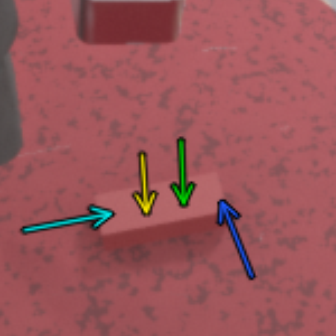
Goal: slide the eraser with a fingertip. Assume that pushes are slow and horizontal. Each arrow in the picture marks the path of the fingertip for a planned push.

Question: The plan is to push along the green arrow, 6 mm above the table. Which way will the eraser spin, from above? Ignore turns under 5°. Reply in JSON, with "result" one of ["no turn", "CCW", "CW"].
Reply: {"result": "CW"}

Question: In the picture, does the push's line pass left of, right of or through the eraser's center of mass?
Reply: Right of it

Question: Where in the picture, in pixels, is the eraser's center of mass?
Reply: [161, 211]

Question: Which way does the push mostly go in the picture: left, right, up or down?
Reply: down

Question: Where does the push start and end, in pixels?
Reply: From [181, 140] to [183, 203]
